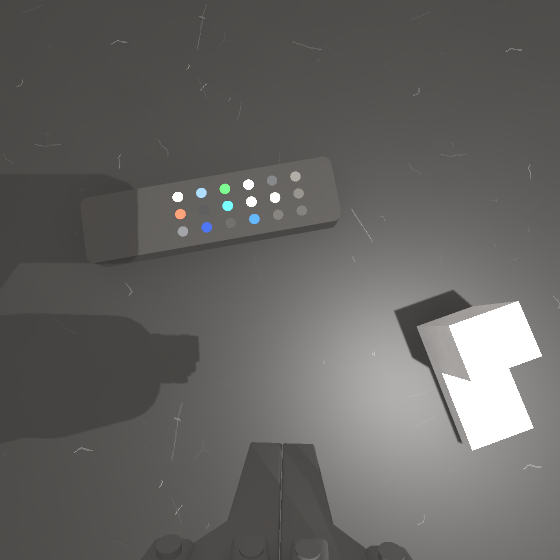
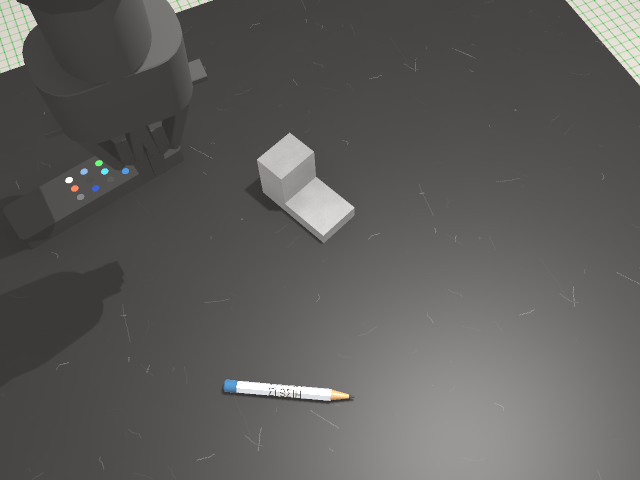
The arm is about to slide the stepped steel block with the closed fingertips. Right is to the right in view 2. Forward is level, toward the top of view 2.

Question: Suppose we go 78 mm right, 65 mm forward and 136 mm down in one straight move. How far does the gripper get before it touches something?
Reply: About 148 mm
